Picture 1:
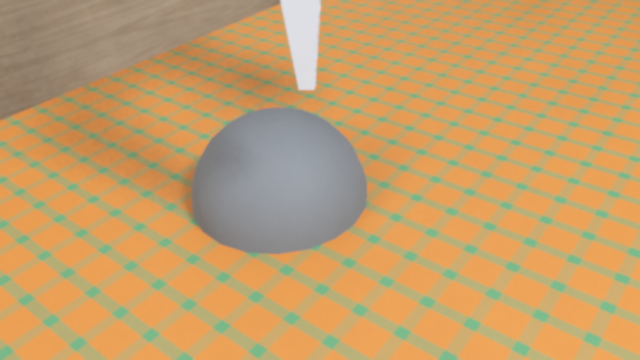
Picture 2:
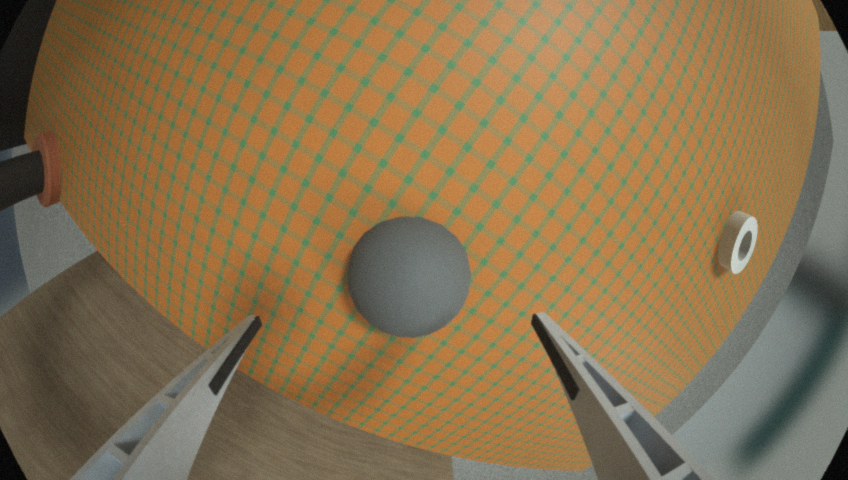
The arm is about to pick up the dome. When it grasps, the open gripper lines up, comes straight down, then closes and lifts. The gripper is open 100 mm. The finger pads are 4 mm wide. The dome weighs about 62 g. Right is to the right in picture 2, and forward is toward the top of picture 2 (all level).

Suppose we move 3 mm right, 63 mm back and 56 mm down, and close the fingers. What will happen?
The fingers miss it, and close on air.

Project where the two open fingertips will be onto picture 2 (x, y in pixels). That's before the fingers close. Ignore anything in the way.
[330, 348] and [487, 346]

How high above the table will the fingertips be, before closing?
18 mm

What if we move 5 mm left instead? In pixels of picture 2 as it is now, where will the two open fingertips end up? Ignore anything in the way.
[249, 318] and [517, 319]

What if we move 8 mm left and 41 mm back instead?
[273, 389] and [494, 393]
